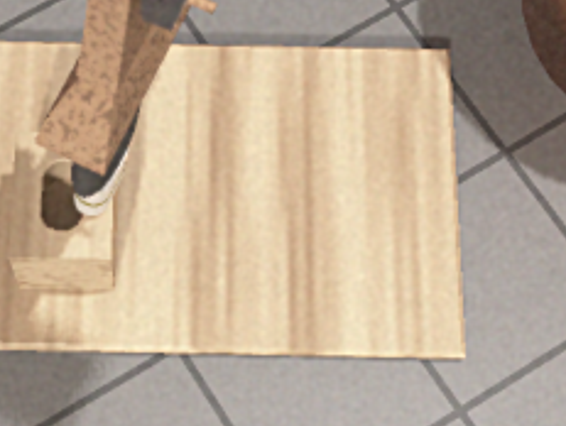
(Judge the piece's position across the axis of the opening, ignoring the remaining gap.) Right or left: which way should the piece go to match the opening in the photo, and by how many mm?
Left, 5.5 mm
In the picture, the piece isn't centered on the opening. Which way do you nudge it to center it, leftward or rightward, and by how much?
Leftward, 5.5 mm
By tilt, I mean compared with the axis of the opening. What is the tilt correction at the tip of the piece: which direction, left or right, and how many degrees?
Right, 6°
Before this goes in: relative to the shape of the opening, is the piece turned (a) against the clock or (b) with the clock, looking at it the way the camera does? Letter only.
b
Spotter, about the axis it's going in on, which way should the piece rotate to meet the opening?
Counterclockwise
